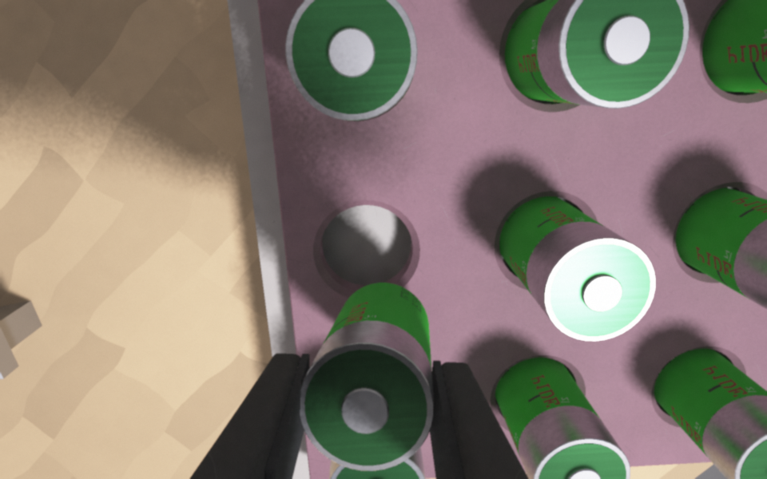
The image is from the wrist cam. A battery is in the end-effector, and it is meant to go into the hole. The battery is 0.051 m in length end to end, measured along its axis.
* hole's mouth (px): (366, 252)
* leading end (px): (383, 326)
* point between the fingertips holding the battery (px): (369, 386)
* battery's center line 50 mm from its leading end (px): (365, 408)
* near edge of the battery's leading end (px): (382, 282)
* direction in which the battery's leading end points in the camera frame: [0.07, -0.14, 0.99]
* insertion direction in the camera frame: [-0.03, -0.30, 0.95]
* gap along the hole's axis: 11.5 mm
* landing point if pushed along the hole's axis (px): (382, 308)
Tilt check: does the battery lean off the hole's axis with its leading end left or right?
right
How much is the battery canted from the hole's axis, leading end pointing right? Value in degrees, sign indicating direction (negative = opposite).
5
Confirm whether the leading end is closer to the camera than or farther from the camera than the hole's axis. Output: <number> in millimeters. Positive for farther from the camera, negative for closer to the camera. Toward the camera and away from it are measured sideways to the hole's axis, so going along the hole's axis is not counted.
18.8
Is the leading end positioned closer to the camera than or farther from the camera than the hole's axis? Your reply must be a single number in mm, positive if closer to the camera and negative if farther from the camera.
-18.8
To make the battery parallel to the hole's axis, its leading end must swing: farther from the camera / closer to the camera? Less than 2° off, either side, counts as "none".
closer
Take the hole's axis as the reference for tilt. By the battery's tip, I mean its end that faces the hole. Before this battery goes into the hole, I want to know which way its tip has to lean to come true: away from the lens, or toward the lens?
Toward the lens
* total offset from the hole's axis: 19.2 mm
